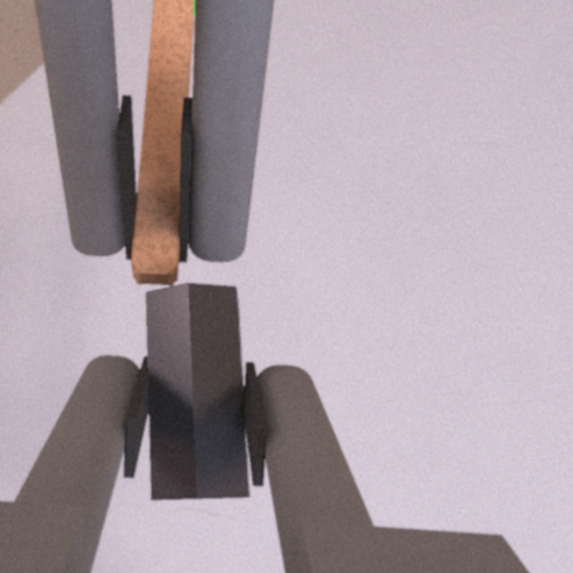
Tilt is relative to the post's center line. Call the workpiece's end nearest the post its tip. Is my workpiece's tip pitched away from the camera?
No.
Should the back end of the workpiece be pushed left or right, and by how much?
Left, 5°
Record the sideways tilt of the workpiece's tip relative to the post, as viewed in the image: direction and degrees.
Left, 5°
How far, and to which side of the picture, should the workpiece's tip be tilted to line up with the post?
5° to the right
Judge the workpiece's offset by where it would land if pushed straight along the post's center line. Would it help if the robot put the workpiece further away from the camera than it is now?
Yes
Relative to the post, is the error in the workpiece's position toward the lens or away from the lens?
Toward the lens
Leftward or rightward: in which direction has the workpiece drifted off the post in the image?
Rightward
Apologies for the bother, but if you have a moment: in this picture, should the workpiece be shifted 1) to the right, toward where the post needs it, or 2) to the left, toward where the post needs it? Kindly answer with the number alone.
2
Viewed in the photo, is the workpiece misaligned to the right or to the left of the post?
Right
